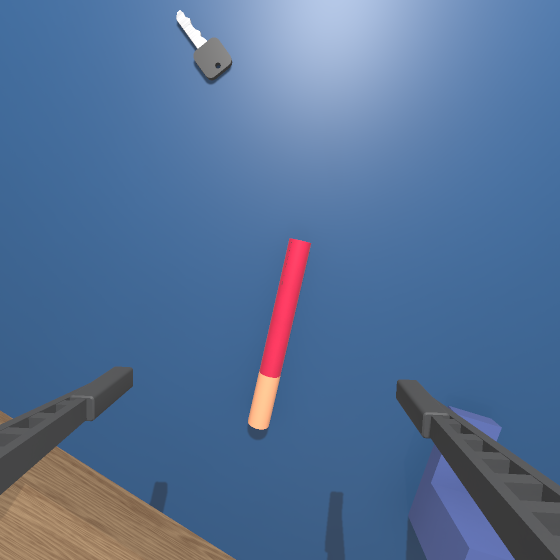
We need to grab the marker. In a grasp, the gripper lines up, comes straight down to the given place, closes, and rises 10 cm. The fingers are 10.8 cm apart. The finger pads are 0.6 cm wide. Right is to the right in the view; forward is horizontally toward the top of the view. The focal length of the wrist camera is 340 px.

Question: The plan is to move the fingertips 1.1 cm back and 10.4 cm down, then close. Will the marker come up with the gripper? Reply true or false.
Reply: false
